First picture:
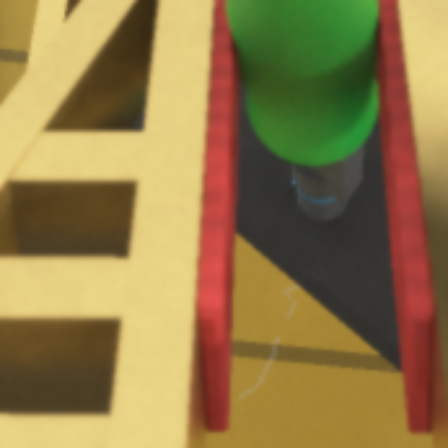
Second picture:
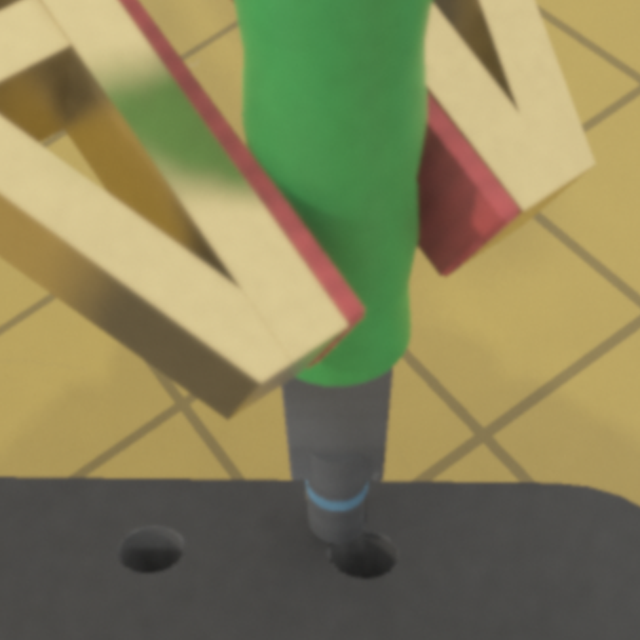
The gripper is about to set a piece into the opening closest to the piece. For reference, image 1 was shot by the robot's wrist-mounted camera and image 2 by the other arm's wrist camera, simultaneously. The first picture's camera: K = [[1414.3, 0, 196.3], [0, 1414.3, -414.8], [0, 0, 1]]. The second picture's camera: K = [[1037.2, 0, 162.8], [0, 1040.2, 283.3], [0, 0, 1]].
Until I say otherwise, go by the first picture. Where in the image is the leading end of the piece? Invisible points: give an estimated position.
(322, 192)

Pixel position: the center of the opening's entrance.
(325, 148)

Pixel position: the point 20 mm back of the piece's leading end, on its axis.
(311, 95)

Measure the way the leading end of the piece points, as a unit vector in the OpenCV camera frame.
[0.10, 0.62, 0.78]

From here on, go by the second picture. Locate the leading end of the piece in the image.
(337, 519)

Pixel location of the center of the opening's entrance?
(363, 553)

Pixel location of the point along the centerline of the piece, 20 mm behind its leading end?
(335, 321)

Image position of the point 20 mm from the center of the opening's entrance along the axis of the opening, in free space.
(364, 278)

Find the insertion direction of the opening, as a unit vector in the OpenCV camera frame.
[0.09, 0.88, 0.47]

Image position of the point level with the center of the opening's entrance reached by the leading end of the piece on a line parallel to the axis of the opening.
(337, 527)

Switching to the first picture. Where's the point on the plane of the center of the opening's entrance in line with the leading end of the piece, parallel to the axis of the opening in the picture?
(325, 192)

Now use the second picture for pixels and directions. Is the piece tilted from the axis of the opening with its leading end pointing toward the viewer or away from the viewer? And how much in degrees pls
19° away

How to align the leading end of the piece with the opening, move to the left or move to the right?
right

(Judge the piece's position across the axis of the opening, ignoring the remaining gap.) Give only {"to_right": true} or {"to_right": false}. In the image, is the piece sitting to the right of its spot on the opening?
{"to_right": false}

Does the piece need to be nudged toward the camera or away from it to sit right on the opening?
Toward it

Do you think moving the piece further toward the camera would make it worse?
No
